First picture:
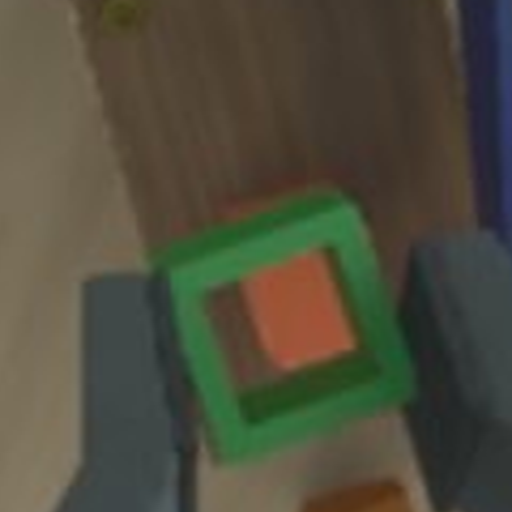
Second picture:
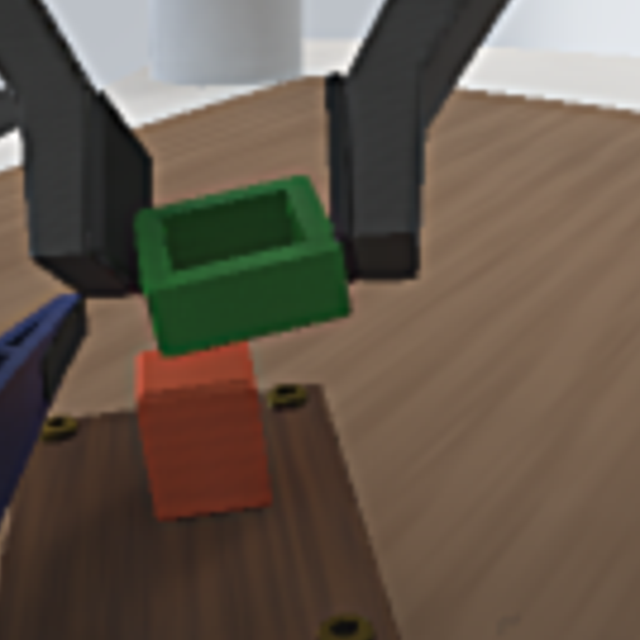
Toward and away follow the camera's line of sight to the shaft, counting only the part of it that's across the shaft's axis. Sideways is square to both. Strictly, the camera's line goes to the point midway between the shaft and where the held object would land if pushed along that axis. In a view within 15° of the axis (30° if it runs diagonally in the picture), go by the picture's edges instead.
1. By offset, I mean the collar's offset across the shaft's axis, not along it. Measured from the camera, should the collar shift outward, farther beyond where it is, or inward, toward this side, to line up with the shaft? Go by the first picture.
Outward

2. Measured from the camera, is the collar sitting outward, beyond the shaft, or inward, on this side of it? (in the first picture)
Inward

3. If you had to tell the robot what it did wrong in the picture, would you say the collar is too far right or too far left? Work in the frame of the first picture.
I'd say it's too far left.

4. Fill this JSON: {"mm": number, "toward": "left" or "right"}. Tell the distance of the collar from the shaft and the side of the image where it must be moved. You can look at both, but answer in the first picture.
{"mm": 6, "toward": "right"}

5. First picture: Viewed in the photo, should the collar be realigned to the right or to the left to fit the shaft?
Right

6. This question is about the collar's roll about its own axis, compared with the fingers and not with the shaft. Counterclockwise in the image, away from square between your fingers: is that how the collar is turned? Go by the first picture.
Yes

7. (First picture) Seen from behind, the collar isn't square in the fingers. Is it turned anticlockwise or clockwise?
anticlockwise

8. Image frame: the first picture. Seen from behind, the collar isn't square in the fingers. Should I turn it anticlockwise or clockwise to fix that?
clockwise

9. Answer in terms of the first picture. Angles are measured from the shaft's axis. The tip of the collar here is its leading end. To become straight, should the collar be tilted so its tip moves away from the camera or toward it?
It should be tilted so its tip moves toward the camera.

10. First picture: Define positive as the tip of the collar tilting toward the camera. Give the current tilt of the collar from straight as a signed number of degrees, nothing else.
-6

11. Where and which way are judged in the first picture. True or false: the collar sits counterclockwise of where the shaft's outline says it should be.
True.

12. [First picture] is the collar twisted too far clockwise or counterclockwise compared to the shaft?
counterclockwise

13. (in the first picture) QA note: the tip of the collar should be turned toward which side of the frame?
Right

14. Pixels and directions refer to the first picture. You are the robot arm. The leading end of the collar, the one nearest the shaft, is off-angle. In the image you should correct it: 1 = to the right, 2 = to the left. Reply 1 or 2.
1
